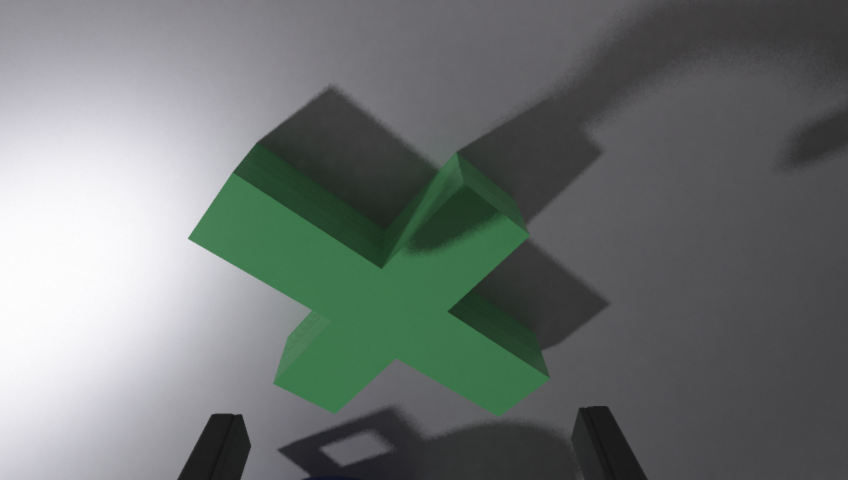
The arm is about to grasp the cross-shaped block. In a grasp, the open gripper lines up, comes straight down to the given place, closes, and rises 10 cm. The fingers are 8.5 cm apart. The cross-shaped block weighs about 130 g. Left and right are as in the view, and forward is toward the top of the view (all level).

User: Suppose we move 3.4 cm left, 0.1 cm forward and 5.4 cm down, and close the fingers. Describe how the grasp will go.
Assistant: A finger hits the cross-shaped block on the way in.

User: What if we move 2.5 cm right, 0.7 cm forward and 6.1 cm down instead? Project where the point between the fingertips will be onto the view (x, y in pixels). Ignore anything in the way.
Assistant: (478, 268)

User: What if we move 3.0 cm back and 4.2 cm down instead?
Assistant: (412, 381)

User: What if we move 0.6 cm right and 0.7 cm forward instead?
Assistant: (435, 407)

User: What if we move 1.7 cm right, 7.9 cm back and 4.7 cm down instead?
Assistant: (454, 450)
